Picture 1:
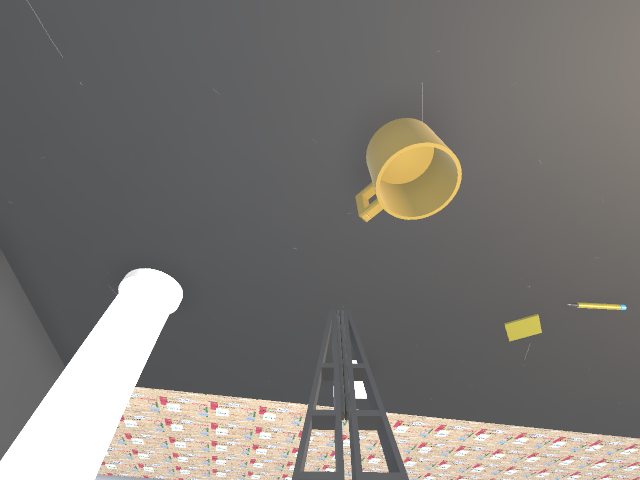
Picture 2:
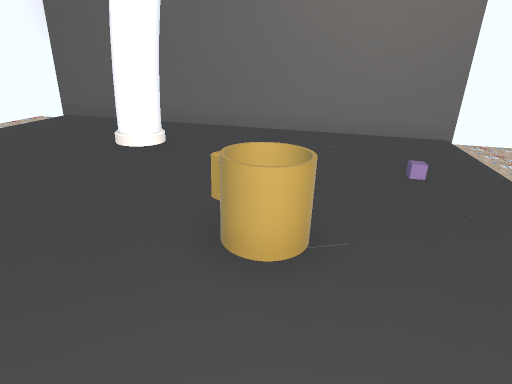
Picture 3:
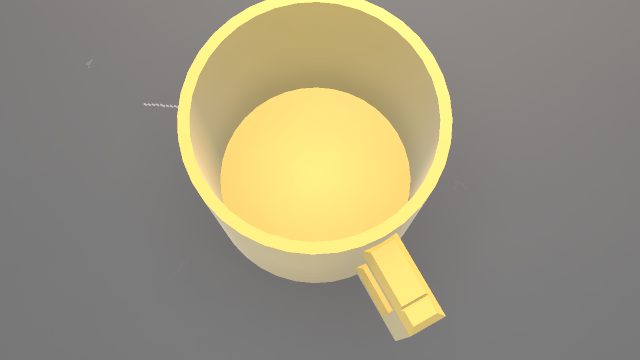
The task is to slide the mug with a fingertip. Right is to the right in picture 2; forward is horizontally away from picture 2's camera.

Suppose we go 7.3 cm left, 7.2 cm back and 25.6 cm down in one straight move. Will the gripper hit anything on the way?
Yes.
